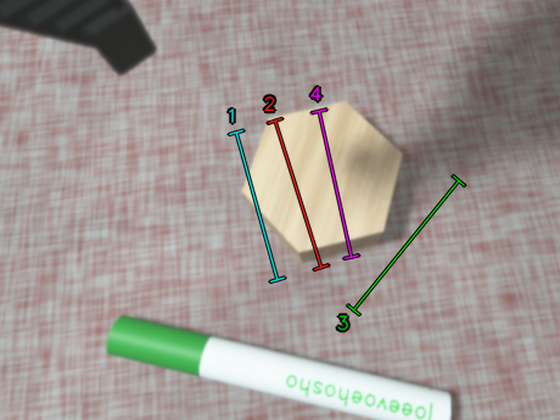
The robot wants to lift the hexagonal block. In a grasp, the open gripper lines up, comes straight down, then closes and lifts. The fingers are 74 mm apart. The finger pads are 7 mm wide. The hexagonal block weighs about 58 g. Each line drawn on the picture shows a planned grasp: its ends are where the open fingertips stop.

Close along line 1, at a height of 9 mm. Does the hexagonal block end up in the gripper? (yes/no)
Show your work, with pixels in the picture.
Open fingertips: (236, 132) and (277, 279)
Way in: clear.
The fingers overlap it by 19 mm from their tips.
They only catch its edge, so the first finger pushes it aside.
Answer: no
